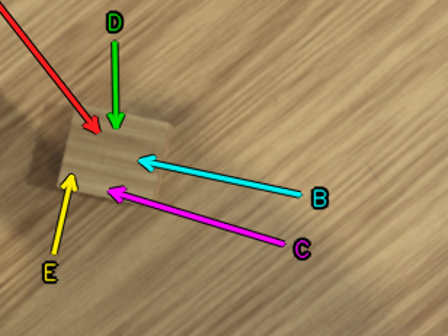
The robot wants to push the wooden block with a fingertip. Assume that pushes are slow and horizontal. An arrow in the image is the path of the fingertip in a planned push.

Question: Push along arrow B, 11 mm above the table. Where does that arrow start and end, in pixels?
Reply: From [299, 194] to [141, 160]

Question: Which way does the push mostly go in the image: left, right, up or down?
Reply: left

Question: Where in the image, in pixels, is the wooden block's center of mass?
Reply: [116, 156]

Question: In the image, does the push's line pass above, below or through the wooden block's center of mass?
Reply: Through it

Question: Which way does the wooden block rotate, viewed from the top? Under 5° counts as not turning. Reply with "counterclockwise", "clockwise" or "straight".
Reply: straight
